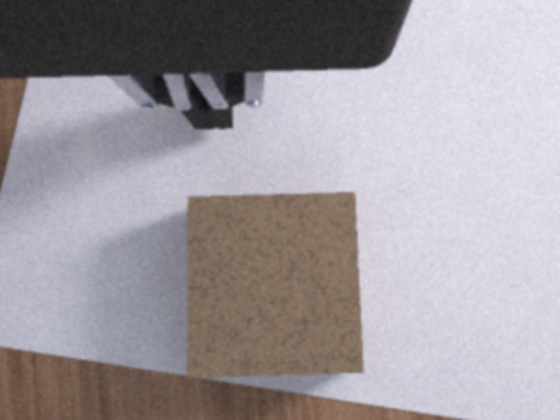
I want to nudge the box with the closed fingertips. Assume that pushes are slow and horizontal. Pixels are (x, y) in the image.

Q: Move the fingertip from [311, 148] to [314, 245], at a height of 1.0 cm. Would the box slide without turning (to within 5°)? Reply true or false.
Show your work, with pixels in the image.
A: In the image, it goes mostly down.
The center of mass is at [274, 283].
The push's line passes right of the center of mass.
Pushing down, right of the center of mass, turns it clockwise.
Answer: false
